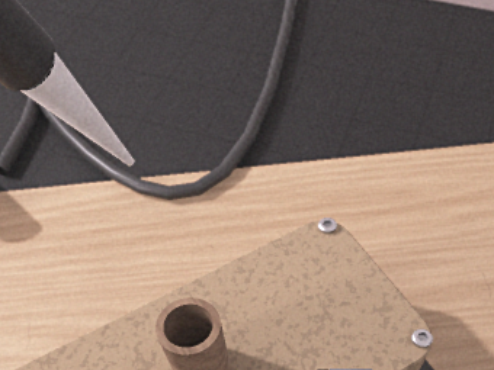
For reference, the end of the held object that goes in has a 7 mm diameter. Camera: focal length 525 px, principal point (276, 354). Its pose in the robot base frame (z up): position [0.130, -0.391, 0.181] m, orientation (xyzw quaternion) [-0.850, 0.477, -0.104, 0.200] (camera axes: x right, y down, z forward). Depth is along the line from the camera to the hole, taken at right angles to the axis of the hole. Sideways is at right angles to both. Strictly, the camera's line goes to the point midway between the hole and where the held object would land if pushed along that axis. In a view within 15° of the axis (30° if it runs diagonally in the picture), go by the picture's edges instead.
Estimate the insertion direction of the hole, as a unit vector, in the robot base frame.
[0.00, 0.00, -1.00]
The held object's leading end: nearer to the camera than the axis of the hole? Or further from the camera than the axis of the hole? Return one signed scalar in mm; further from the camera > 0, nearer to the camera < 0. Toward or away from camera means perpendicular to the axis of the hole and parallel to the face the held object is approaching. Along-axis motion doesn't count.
3.0
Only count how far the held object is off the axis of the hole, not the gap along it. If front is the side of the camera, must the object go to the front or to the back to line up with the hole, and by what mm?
To the front, 3.0 mm.
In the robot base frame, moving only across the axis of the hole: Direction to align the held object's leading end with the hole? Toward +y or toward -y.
-y
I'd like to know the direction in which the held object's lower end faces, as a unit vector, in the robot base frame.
[0.34, -0.12, -0.93]
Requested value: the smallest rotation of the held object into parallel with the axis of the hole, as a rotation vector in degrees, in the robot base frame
[7, 20, 0]
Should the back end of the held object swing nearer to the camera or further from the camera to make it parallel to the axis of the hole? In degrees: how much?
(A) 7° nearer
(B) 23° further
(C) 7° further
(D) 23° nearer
C
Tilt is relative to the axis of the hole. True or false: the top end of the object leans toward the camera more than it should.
True
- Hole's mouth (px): (188, 325)
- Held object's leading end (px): (130, 162)
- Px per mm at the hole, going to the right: 4.0
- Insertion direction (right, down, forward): [0.01, 0.44, 0.90]
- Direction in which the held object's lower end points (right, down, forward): [0.30, 0.20, 0.93]
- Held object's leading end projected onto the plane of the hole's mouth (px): (183, 316)
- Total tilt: 21°
